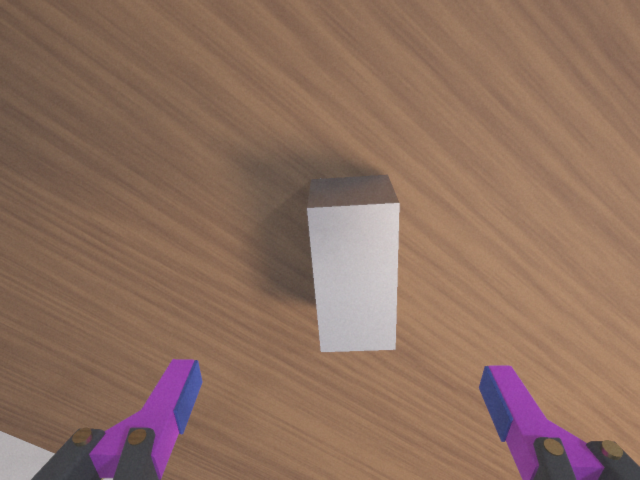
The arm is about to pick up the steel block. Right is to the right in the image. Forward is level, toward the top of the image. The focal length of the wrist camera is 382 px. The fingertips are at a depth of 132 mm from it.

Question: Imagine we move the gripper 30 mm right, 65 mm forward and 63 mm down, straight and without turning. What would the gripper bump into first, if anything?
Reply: Nothing

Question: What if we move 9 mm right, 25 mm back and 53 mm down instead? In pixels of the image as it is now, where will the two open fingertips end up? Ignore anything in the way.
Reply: (257, 326) and (452, 329)

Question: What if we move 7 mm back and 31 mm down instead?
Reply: (224, 326) and (452, 330)

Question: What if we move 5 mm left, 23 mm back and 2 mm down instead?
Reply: (198, 411) and (454, 417)

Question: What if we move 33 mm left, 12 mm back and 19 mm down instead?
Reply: (139, 354) and (376, 359)

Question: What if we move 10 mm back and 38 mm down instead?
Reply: (229, 321) and (446, 324)

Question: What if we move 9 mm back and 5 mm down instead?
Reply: (208, 377) and (471, 383)

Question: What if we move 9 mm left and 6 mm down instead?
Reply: (181, 357) and (450, 362)
